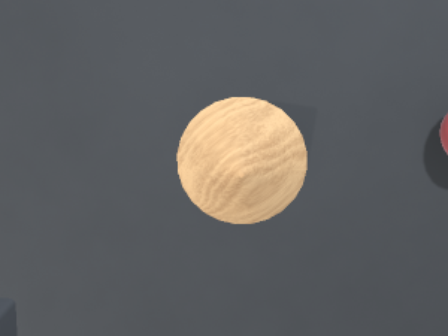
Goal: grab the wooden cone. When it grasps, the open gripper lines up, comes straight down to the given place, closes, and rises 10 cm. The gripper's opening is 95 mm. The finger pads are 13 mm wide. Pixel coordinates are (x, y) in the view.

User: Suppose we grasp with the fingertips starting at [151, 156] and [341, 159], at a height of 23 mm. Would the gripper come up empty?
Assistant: Yes.
